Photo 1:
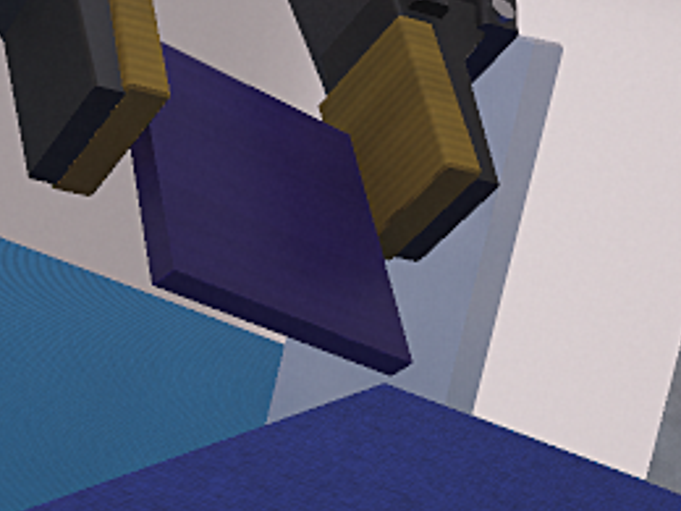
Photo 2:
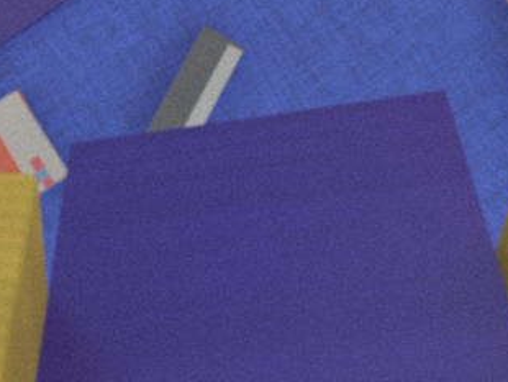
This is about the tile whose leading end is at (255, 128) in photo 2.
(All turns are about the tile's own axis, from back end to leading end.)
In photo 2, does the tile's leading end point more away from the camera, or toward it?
away

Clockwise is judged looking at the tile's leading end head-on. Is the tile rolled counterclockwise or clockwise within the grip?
clockwise
